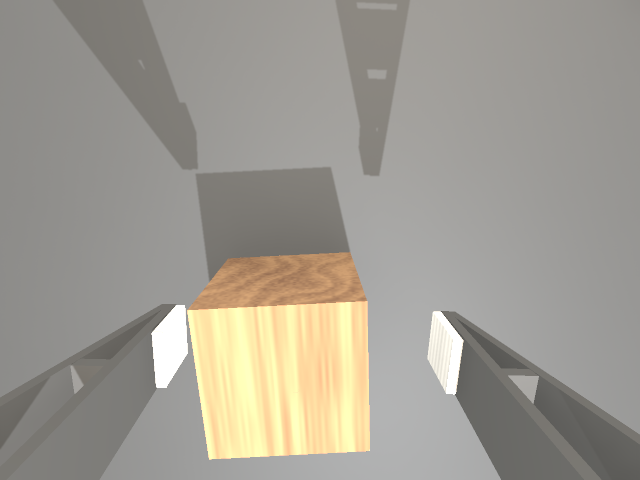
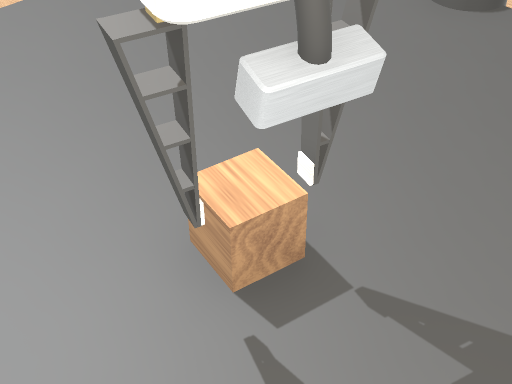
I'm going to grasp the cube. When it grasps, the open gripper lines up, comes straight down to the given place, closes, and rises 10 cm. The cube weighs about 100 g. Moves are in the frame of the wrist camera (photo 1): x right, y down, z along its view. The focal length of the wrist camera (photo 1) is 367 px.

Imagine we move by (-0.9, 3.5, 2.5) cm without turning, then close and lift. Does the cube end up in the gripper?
Yes.

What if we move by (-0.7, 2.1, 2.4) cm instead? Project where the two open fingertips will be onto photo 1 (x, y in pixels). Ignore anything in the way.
(192, 373) and (388, 377)

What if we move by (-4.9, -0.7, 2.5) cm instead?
(69, 292) and (265, 297)
